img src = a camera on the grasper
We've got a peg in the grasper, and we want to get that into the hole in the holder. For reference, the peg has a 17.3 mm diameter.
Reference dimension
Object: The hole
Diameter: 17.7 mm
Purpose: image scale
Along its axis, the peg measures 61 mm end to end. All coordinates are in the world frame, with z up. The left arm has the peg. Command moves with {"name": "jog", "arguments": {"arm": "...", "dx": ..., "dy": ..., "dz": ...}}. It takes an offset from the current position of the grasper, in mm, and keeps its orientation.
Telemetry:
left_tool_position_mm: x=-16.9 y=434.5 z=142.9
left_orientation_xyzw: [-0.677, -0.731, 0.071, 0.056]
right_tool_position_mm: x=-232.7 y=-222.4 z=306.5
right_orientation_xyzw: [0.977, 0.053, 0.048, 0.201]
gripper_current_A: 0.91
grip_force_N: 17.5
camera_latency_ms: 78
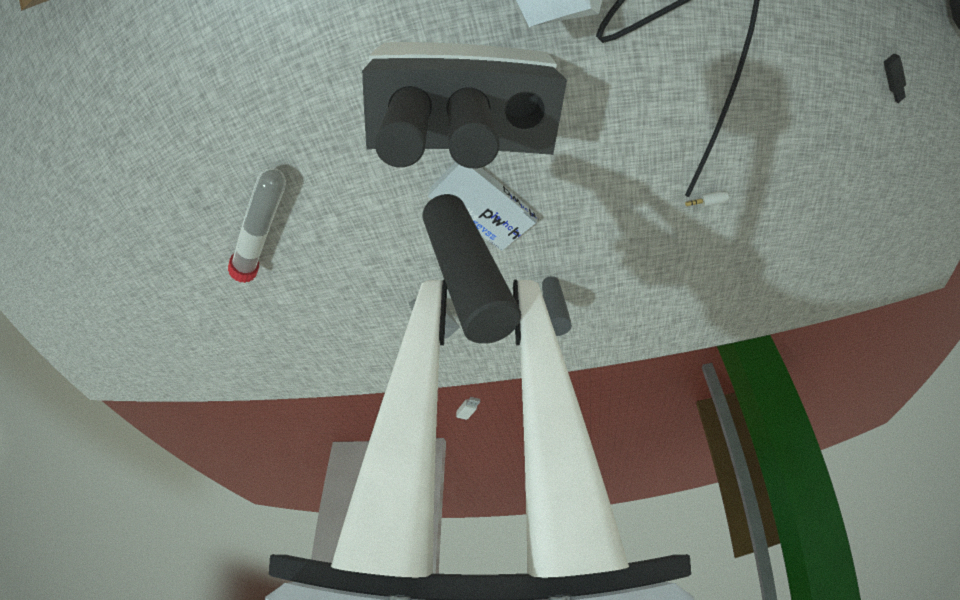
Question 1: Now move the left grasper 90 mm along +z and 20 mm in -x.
{"name": "jog", "arguments": {"arm": "left", "dx": -20.0, "dy": 0.0, "dz": 90.0}}
